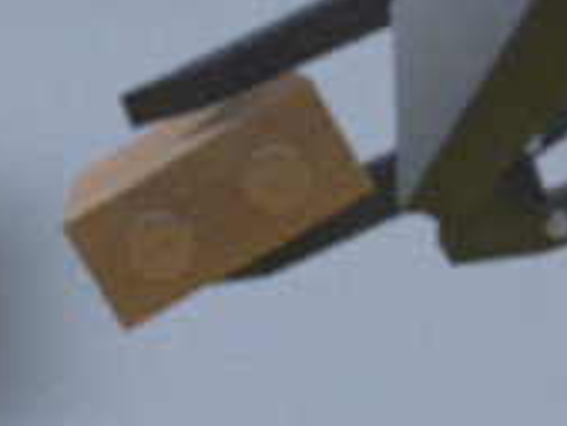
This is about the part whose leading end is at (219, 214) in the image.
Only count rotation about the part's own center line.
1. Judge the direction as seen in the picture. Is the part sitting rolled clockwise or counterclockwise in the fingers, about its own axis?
counterclockwise

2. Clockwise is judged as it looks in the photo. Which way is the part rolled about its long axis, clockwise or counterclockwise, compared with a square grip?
counterclockwise

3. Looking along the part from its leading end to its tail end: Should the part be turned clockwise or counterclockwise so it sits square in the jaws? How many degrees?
clockwise, 10°
